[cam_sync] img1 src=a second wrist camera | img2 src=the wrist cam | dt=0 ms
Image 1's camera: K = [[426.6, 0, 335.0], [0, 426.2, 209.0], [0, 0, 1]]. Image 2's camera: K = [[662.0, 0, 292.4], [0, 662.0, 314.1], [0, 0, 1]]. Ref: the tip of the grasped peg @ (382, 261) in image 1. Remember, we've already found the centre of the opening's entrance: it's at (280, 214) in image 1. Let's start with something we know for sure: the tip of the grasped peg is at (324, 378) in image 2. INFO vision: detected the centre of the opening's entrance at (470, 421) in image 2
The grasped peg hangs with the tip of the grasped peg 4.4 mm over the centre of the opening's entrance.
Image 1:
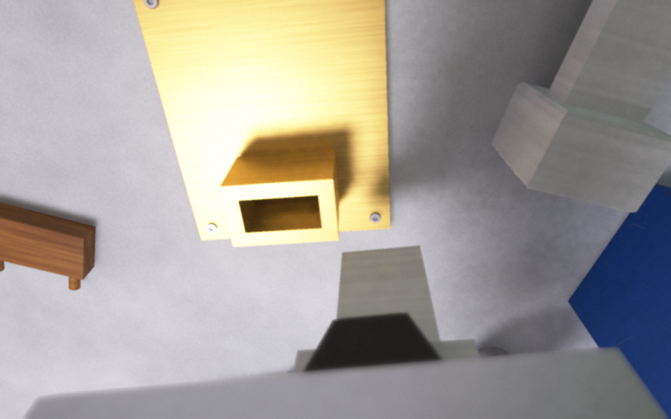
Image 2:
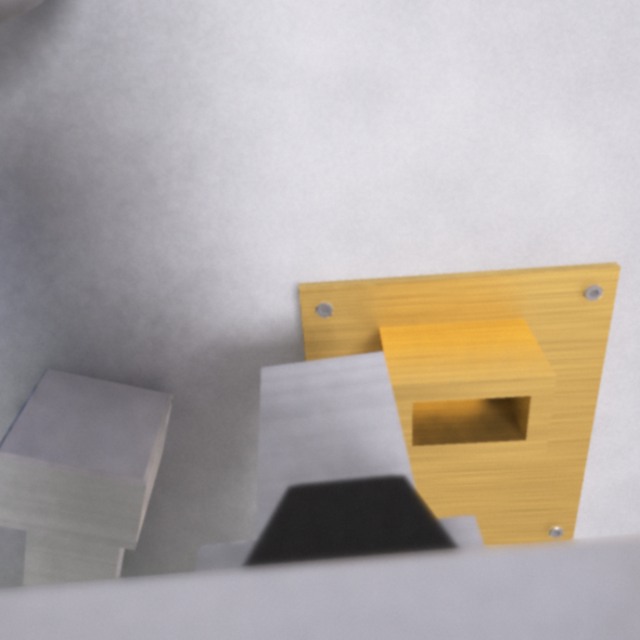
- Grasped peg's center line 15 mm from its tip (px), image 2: (330, 430)

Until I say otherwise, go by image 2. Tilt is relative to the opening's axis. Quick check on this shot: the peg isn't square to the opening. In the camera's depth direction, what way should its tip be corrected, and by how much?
Away from the camera, 3°

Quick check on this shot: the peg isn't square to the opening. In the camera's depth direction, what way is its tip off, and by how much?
Toward the camera, 3°
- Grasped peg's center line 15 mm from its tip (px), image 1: (384, 292)
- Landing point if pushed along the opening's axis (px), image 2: (324, 365)
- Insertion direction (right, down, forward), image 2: [0.02, -0.49, 0.87]
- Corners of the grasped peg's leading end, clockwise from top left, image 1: (346, 253), (415, 246), (417, 270), (350, 275)
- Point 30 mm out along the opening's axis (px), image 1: (264, 277)
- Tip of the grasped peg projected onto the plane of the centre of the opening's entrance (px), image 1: (381, 253)

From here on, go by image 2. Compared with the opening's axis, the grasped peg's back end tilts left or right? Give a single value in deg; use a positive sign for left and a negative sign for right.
-2

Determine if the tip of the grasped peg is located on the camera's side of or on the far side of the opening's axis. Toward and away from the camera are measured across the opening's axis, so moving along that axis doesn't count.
Camera's side

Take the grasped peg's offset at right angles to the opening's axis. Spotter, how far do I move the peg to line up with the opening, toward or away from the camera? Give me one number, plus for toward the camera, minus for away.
-20.5 mm
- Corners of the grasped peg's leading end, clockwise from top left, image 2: (268, 368), (376, 353), (379, 388), (275, 401)

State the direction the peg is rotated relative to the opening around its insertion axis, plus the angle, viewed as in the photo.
counterclockwise, 4°

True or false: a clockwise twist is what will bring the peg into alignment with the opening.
True
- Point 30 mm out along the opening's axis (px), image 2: (507, 533)
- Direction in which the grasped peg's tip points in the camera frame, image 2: [-0.02, -0.52, 0.85]

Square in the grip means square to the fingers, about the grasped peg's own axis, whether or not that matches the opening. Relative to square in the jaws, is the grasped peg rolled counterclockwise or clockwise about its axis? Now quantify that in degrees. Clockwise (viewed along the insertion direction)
0°

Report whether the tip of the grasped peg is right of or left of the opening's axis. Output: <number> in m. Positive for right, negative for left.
-0.0267

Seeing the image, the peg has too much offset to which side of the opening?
The left

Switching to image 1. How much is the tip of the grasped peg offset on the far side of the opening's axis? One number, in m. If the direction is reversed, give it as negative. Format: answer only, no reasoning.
+0.0122
